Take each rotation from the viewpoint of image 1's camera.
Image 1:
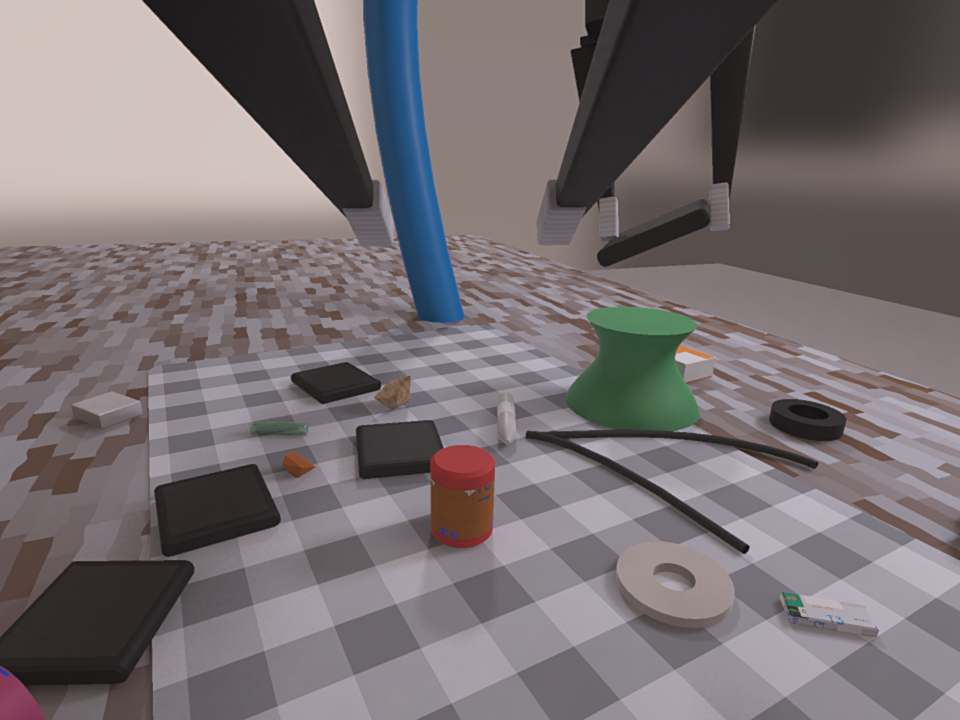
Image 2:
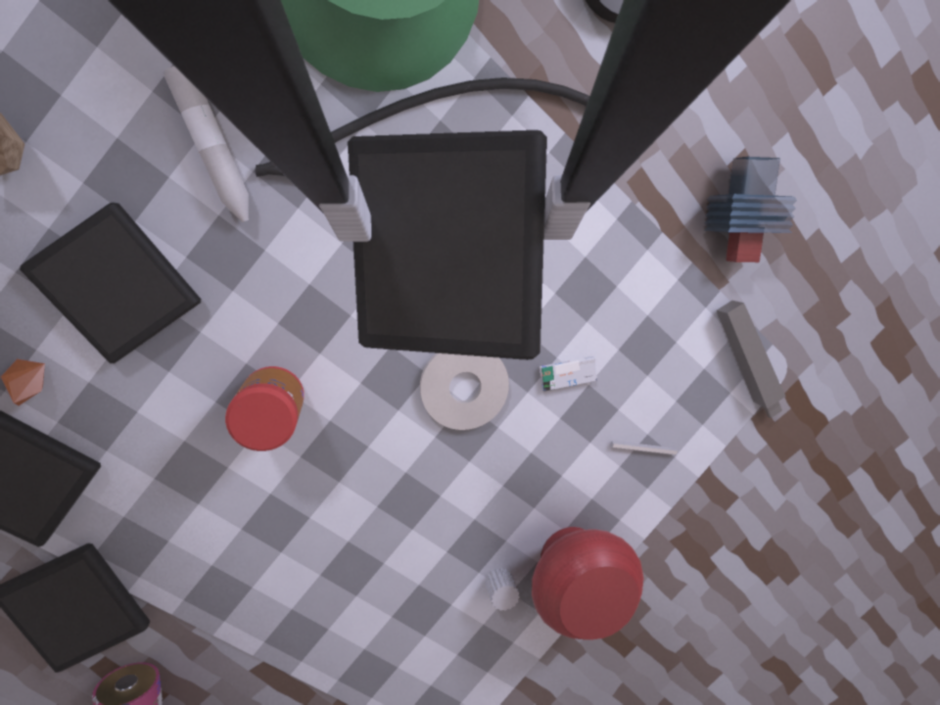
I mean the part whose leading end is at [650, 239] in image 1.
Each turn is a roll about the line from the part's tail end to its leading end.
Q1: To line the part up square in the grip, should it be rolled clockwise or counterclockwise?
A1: Clockwise

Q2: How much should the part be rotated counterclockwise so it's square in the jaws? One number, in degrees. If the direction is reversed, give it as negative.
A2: -18
